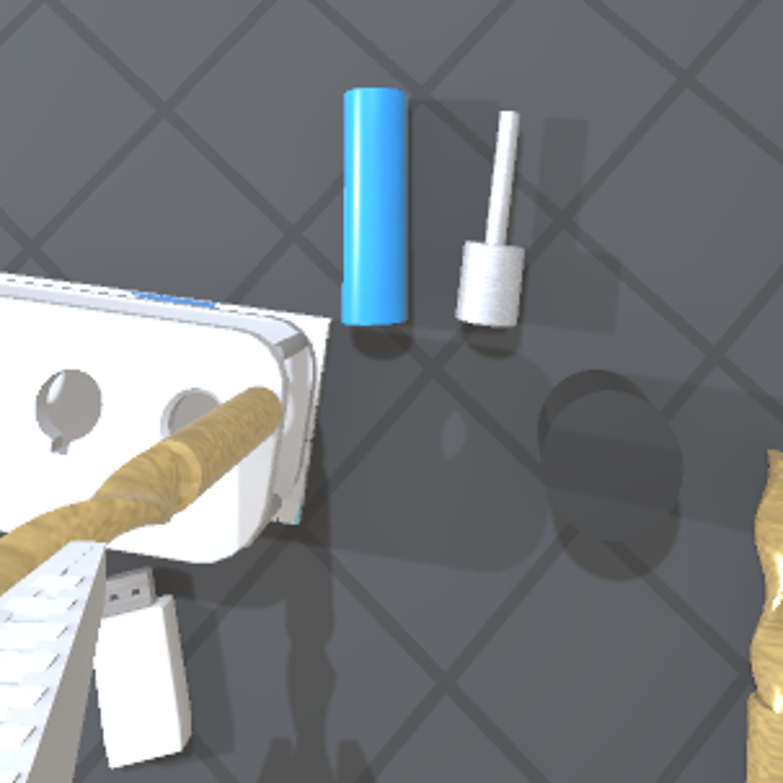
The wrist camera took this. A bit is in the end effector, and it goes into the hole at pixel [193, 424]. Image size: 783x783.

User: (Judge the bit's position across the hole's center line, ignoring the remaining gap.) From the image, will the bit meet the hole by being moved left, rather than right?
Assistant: Yes
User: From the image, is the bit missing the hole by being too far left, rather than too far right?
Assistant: No
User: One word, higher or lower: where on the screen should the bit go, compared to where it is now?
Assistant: lower
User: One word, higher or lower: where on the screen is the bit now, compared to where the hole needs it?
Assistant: higher
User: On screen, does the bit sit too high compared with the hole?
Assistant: Yes
